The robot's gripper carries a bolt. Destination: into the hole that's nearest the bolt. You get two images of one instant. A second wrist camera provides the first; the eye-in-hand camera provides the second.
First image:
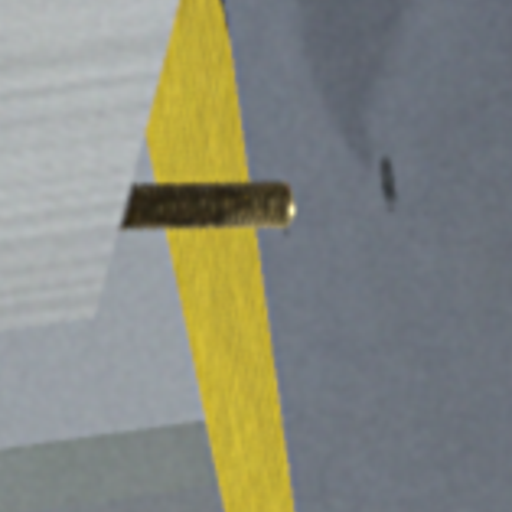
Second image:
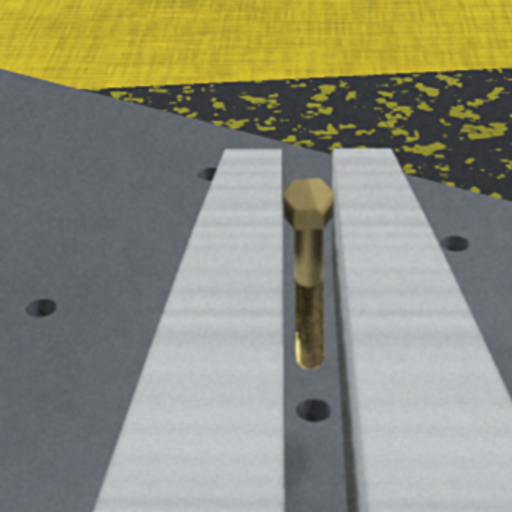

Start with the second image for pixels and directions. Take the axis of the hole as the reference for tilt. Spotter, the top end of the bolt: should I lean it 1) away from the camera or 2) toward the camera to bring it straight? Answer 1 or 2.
1
